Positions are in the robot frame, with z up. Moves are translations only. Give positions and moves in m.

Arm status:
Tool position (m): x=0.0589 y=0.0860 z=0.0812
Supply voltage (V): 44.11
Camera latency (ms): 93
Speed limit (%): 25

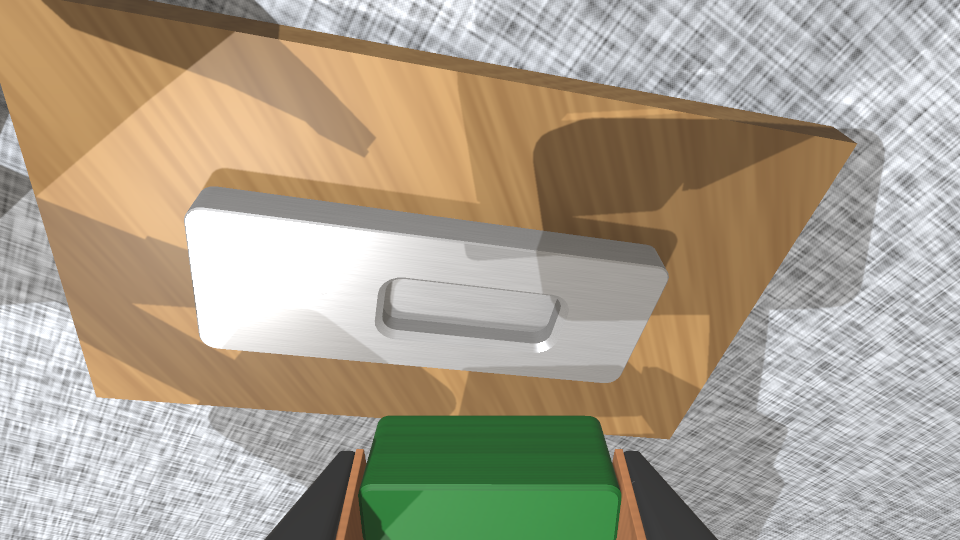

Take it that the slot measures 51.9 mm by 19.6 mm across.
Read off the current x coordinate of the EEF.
0.0589

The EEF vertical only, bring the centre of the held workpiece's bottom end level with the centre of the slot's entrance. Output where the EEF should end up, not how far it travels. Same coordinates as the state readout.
x=0.0589 y=0.0860 z=0.0335

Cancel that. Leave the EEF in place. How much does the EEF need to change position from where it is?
x=0.0000 y=0.0000 z=0.0000
